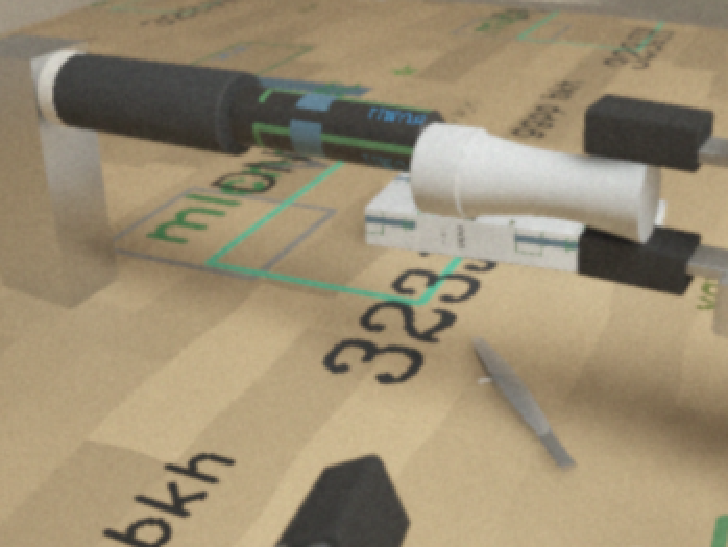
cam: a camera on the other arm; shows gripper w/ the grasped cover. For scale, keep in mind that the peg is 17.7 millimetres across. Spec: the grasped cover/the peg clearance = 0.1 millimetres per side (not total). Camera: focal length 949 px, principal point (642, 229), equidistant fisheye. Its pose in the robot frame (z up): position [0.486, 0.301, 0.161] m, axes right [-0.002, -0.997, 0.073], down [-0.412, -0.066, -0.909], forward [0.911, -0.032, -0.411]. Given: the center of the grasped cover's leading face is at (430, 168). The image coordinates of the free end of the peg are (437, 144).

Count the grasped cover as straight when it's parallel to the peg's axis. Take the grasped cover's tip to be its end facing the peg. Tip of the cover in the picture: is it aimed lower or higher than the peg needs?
lower

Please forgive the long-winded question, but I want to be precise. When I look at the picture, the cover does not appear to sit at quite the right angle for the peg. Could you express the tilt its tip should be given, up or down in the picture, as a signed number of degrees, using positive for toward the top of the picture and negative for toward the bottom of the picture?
+2°

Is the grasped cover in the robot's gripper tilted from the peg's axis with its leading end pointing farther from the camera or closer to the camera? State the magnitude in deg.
Farther, 1°

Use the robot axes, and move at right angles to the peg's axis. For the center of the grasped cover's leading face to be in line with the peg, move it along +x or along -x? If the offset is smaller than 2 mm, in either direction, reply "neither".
+x

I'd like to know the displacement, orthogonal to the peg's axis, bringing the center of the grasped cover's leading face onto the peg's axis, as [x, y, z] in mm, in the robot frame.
[15.6, -4.3, 0.1]

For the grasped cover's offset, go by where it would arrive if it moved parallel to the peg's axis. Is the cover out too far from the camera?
No

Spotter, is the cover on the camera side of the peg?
Yes

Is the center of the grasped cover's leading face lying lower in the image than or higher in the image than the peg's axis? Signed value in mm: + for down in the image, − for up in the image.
6.3

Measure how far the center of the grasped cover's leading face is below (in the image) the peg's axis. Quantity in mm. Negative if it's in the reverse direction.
6.3

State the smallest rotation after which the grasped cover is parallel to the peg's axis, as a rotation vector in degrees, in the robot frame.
[2, -1, 0]

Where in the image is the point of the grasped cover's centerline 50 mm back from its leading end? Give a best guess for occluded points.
(627, 195)

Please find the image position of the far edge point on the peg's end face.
(448, 146)

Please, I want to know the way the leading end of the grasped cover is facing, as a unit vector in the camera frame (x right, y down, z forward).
[-0.96, -0.14, 0.22]

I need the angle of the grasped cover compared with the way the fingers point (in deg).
3°

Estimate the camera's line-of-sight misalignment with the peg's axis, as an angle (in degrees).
65°

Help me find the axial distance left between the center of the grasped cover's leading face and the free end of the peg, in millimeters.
6.2 mm

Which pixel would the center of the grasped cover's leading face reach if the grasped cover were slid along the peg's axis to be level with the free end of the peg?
(408, 164)

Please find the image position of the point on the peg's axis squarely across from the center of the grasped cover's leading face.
(459, 147)
